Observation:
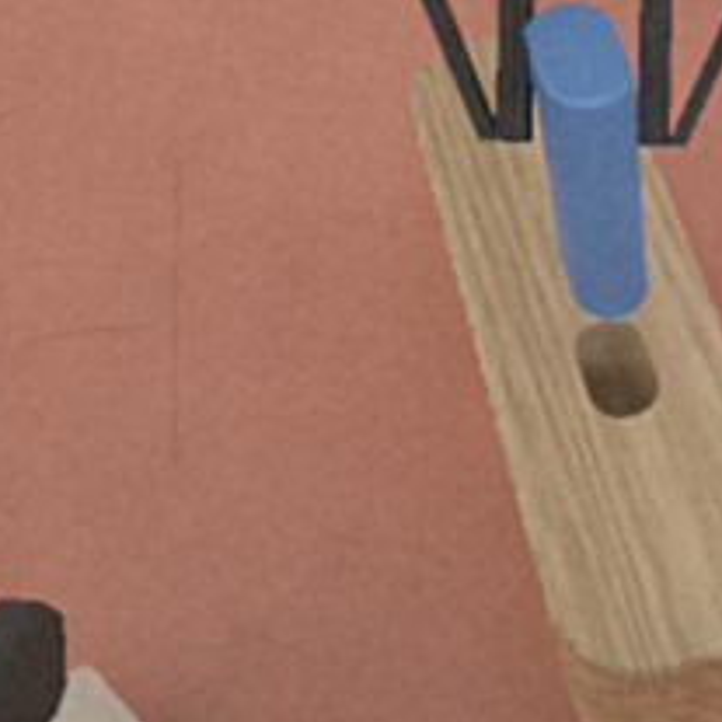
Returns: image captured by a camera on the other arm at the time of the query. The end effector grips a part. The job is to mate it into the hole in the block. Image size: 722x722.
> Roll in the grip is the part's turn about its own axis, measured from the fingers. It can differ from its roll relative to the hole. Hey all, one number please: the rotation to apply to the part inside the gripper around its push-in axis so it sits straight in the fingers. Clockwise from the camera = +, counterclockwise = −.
21°
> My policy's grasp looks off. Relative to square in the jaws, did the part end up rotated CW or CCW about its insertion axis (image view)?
CCW
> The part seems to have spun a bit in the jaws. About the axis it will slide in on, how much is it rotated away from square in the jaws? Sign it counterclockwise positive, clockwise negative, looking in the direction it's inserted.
21°
